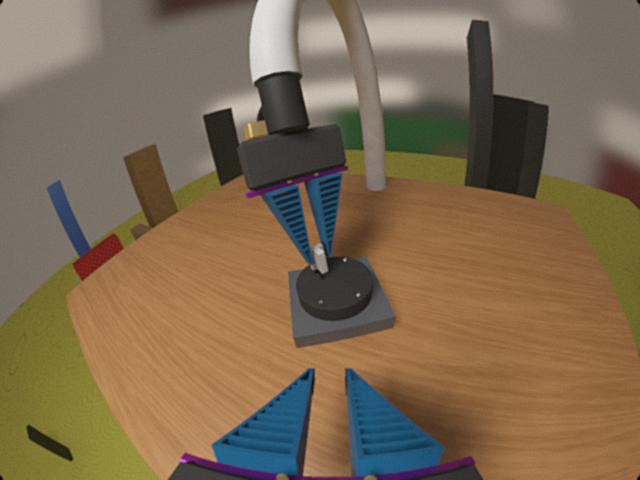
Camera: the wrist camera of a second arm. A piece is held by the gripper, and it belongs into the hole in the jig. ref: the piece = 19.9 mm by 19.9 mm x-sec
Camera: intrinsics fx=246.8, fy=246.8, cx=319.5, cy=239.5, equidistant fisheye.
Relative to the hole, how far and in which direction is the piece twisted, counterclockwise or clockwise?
It's twisted 23.0° counterclockwise.

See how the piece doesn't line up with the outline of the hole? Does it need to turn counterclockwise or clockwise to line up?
clockwise
